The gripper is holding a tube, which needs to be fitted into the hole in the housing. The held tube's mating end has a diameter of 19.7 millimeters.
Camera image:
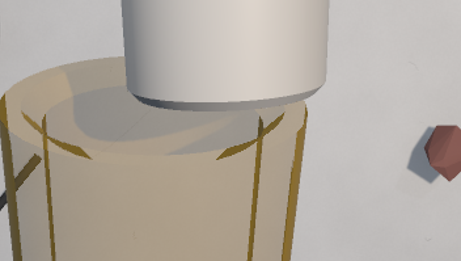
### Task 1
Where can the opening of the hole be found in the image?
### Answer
(153, 102)
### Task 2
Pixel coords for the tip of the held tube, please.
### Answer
(225, 92)
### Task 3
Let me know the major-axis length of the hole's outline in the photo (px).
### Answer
225
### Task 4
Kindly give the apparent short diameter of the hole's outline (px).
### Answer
79
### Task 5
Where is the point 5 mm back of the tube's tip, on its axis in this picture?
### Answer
(224, 39)
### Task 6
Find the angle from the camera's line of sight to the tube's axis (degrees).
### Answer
79.6
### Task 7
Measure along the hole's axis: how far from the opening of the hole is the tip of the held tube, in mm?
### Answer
2.1 mm
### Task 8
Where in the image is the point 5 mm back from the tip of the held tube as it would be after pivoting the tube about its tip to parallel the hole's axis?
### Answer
(228, 41)
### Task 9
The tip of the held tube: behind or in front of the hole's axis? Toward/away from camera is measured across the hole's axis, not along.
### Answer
in front
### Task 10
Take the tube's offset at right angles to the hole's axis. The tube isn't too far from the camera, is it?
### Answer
No, it isn't.
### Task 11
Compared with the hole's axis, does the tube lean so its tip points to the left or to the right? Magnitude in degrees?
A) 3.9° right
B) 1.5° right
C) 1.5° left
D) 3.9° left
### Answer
A
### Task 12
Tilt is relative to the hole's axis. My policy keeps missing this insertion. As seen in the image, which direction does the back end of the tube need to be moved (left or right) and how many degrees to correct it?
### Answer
Right, 3.9 degrees
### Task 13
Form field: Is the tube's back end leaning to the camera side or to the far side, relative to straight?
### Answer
The back end leans 8.7° to the far side.
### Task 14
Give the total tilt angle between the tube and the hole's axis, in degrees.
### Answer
9.5
